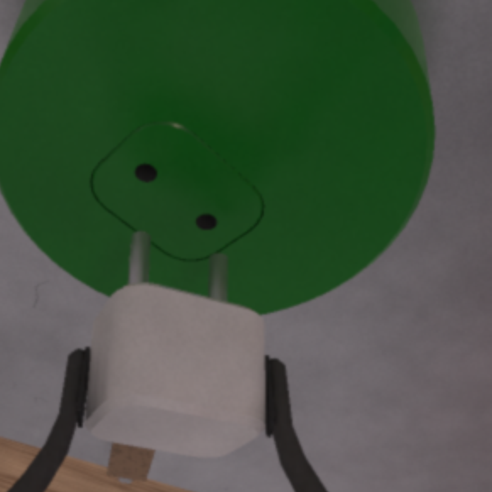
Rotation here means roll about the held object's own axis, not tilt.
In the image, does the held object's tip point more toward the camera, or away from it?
Away
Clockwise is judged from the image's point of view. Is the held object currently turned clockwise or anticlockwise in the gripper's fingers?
Clockwise
